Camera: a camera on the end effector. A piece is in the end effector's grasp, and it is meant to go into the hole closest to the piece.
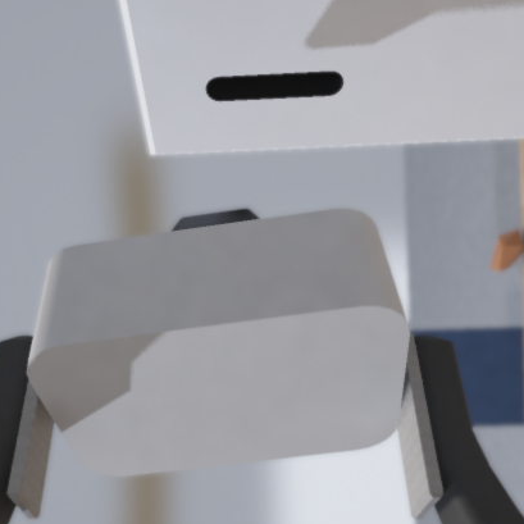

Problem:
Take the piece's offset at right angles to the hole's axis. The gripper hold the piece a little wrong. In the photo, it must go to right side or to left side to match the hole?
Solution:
Right side
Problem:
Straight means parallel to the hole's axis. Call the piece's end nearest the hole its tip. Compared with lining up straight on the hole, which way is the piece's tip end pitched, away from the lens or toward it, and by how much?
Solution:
Away from the lens, 8°
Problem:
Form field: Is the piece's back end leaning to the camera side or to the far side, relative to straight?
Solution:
The back end leans 8° to the camera side.
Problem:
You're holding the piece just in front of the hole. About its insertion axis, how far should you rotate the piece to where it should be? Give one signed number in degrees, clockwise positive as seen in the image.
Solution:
+4°
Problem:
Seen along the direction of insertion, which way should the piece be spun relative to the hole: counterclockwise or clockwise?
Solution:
It should be spun clockwise.
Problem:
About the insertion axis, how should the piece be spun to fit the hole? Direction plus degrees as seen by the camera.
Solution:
CW 4°
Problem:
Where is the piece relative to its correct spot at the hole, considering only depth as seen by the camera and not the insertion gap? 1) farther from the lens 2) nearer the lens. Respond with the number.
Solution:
1
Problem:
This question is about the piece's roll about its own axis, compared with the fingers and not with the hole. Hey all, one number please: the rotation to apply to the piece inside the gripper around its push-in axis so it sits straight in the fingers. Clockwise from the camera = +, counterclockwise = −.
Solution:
8°
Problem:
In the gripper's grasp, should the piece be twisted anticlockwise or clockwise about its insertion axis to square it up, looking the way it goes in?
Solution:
Clockwise
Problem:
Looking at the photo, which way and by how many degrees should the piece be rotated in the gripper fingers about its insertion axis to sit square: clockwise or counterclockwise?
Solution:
clockwise, 8°
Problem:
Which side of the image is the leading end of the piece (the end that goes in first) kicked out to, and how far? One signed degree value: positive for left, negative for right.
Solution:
3°
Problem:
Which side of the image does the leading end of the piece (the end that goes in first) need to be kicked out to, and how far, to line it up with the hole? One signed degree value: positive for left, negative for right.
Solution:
-3°
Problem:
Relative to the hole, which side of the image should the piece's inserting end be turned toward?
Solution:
Right
